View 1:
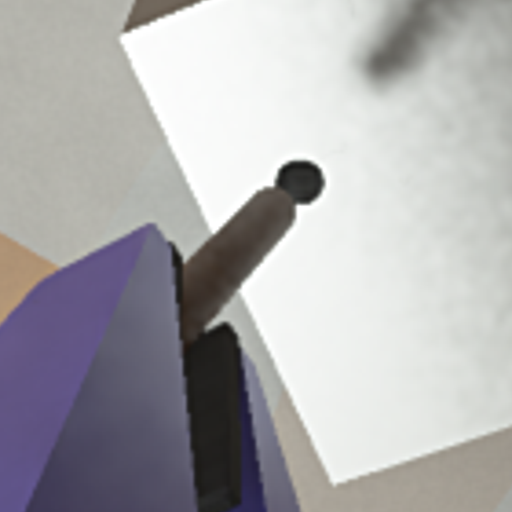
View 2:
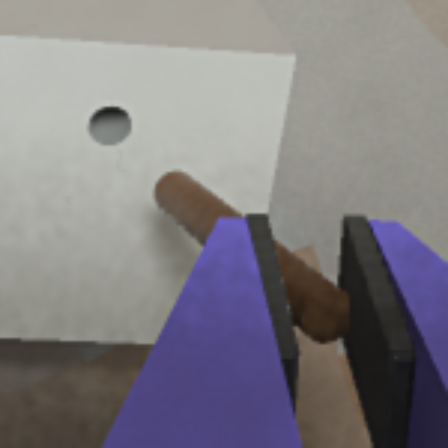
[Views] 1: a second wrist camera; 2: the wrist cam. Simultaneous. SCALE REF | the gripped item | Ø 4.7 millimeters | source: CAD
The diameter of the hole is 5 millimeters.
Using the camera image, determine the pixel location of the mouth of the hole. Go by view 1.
[299, 182]
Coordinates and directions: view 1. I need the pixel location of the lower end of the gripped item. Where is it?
[271, 211]
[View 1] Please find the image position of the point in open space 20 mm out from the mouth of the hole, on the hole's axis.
[293, 268]
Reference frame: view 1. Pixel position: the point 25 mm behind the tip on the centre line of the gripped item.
[182, 308]
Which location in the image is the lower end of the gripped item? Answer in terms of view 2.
[174, 192]
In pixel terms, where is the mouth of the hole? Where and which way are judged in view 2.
[110, 126]
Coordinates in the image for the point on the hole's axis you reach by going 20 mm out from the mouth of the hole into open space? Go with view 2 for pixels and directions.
[135, 207]
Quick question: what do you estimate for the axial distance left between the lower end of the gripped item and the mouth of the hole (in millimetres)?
16.8 mm
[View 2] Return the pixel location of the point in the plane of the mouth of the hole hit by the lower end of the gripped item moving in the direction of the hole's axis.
[149, 125]
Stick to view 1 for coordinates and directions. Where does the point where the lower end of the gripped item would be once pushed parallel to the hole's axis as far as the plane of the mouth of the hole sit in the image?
[278, 143]
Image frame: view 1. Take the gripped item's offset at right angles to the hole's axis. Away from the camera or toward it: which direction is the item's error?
Toward the camera.
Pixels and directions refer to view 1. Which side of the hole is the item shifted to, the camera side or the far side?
The camera side, 3.8 mm.
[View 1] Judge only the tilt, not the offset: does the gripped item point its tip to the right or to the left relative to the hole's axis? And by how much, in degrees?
Right, 13.6 degrees
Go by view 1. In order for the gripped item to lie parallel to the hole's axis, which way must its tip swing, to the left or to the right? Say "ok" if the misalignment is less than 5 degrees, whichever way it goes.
Left
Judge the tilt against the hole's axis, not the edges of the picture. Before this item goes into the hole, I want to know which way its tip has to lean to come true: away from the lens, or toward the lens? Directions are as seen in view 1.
Toward the lens
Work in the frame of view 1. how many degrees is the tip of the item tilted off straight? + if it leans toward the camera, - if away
-4.5°
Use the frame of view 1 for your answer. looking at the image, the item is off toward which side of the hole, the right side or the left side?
the left side
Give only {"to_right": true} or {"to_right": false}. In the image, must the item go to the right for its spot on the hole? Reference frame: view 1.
{"to_right": true}
